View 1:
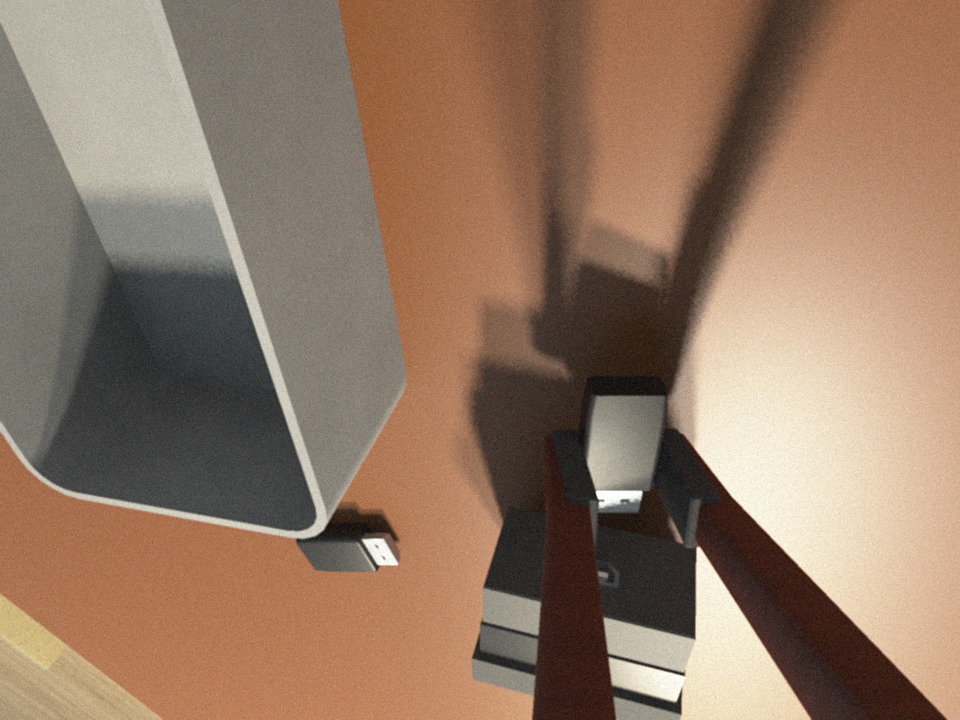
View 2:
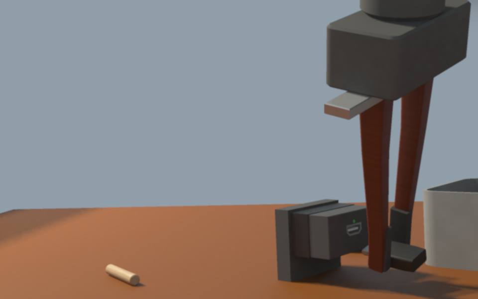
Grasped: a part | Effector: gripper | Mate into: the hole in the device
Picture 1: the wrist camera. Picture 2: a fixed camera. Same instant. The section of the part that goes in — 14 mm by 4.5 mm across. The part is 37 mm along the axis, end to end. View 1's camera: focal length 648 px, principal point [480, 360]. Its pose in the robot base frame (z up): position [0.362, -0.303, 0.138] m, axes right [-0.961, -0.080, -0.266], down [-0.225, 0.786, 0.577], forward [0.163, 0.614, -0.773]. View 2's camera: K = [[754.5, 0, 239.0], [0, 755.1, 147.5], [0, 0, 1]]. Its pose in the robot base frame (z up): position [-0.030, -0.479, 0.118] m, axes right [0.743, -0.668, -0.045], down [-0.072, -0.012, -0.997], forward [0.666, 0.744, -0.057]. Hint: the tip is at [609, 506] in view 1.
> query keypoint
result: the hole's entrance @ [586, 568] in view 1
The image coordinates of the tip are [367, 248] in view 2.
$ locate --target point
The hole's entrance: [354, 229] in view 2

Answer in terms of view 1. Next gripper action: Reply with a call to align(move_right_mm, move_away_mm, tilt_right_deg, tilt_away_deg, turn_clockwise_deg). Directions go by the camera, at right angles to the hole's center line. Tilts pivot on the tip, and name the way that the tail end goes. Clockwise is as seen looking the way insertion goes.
align(-3.0, -11.1, 1, -6, 16)
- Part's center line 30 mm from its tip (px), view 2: [409, 258]
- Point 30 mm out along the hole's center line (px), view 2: [393, 233]
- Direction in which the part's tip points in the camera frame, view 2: [-0.74, -0.11, 0.66]
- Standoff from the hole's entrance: 12.3 mm
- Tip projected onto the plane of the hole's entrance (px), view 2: [351, 246]
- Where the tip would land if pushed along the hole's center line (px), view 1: [603, 537]
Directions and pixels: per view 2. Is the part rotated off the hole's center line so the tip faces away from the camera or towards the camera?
Towards
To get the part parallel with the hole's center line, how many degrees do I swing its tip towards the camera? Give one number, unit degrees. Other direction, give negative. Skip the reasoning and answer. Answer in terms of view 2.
-3
